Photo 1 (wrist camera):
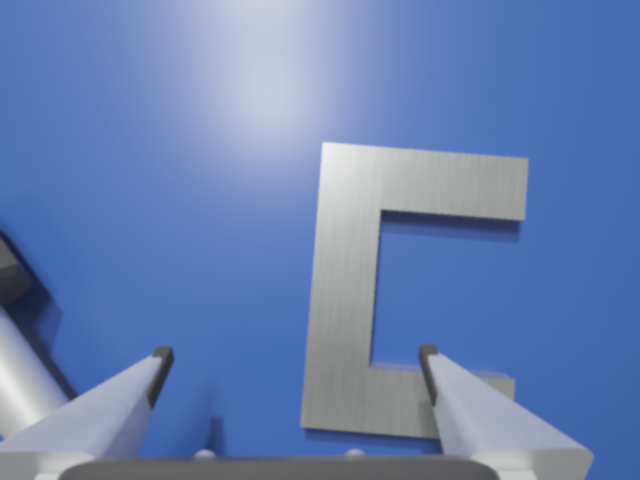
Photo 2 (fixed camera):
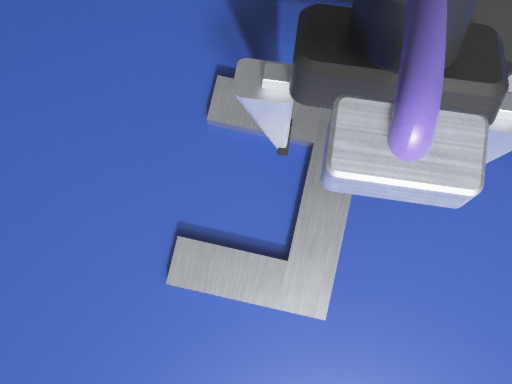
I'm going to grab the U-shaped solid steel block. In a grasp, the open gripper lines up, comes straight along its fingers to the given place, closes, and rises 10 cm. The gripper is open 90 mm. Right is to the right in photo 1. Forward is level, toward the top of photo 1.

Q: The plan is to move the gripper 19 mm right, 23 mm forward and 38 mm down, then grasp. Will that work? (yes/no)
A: yes

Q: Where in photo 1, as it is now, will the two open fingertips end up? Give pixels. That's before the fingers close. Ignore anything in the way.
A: [246, 284] and [440, 282]

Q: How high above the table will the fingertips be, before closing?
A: 7 mm
